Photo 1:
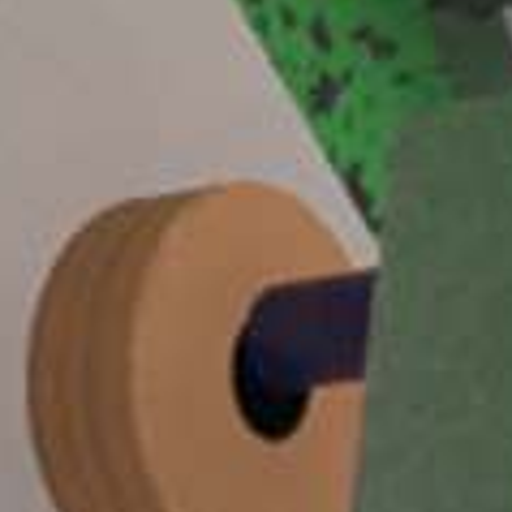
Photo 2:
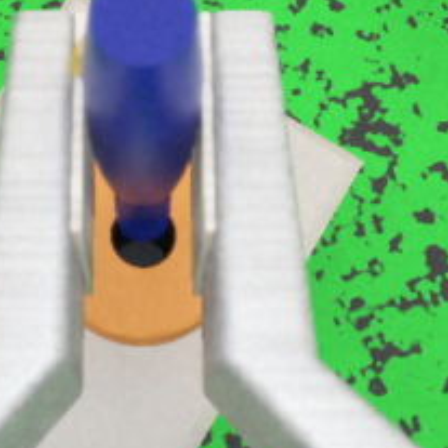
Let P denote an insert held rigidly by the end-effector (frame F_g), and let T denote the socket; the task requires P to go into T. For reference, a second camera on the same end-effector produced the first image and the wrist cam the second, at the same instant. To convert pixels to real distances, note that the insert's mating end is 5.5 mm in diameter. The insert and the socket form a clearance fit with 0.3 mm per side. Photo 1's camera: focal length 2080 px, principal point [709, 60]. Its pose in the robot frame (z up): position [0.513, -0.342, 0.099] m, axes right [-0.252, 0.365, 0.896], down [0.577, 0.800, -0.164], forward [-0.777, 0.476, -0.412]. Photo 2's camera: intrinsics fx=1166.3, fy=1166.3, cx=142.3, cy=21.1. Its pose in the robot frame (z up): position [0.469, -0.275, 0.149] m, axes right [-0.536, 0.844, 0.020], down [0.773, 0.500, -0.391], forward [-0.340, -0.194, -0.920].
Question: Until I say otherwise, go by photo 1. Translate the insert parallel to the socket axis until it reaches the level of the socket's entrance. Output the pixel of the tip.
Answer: [275, 339]

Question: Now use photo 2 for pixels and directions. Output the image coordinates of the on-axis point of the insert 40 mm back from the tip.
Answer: [142, 68]

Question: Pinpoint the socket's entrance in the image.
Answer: [143, 234]

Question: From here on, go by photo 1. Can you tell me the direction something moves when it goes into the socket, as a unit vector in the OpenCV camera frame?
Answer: [-0.90, 0.16, 0.41]

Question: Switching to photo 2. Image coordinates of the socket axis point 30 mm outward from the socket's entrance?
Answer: [151, 147]

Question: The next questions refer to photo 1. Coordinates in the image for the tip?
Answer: [279, 338]

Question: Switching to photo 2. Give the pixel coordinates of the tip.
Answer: [142, 215]

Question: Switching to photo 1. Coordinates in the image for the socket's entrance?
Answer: [272, 376]

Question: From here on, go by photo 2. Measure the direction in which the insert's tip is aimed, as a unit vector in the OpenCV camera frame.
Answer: [0.00, 0.41, 0.91]

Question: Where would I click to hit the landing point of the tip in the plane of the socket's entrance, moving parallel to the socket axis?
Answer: [142, 216]

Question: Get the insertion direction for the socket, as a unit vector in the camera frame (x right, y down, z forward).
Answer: [-0.02, 0.39, 0.92]

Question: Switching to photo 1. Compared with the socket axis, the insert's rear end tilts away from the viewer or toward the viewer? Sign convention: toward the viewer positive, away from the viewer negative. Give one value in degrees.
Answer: +1

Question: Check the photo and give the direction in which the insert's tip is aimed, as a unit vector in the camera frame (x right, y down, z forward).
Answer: [-0.89, 0.19, 0.42]

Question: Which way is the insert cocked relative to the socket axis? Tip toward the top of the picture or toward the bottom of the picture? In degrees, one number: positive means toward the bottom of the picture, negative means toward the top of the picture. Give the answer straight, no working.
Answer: +1

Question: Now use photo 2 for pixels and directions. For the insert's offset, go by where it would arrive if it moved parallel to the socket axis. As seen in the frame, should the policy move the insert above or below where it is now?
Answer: Below

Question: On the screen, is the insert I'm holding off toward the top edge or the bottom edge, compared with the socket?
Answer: top
